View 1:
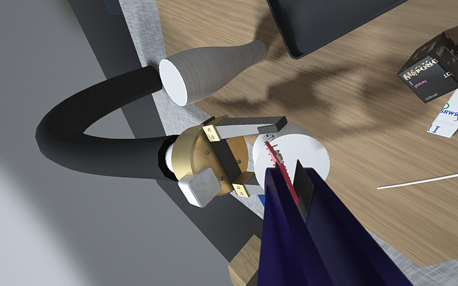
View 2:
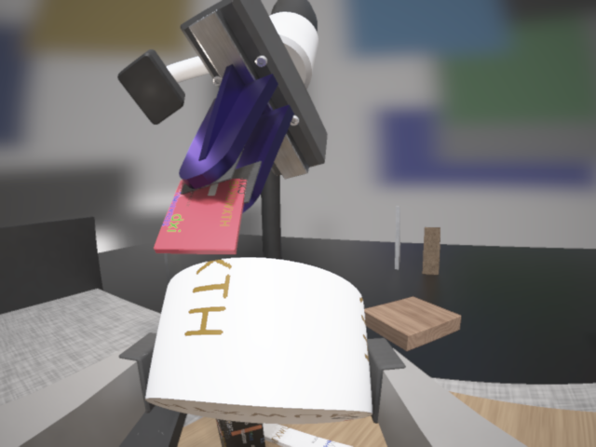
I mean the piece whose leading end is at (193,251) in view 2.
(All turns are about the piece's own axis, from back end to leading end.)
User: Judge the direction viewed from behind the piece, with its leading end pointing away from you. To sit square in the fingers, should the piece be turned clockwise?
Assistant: Yes

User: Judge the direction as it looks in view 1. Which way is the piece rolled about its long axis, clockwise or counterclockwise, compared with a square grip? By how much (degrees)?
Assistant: Counterclockwise, 25°
